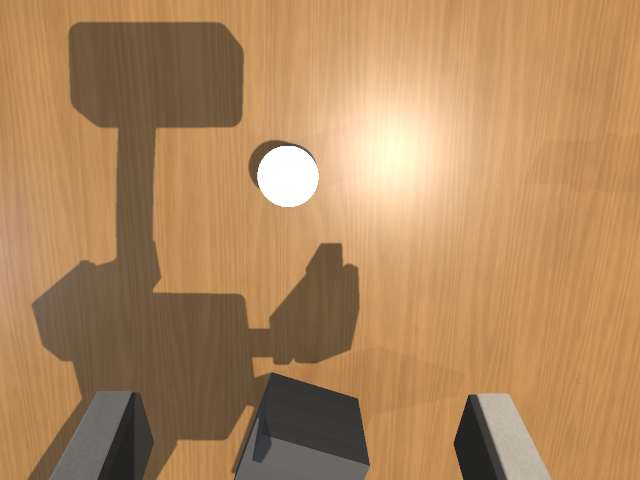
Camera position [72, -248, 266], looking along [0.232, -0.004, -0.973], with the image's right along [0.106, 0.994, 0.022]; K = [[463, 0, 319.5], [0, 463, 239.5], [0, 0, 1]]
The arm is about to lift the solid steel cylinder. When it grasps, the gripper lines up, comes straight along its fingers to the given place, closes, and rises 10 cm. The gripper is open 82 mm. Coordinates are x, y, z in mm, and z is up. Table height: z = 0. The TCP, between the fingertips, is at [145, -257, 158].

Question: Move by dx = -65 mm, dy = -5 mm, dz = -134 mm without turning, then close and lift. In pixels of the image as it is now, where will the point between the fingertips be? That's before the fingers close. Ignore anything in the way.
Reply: [283, 150]

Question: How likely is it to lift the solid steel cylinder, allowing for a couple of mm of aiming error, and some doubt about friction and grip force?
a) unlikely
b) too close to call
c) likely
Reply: c
